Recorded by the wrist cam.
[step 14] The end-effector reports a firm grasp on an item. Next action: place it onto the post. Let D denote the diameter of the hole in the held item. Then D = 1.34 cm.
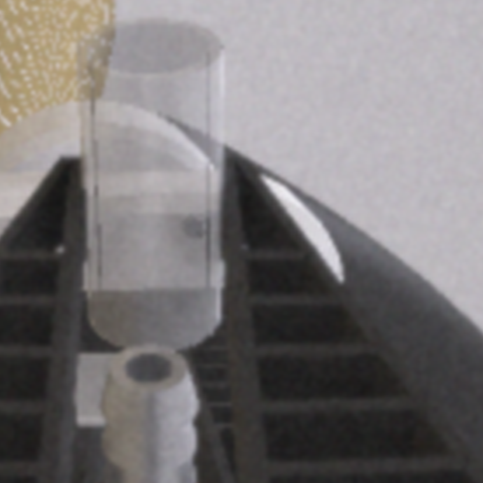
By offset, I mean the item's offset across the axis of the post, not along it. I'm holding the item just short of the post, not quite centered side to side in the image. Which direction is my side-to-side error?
Rightward.
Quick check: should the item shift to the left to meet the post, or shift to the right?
It should shift to the left.
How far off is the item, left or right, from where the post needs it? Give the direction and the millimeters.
0.8 mm right
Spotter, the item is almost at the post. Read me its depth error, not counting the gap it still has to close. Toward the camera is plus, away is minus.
+4.2 mm
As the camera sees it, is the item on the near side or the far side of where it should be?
the near side
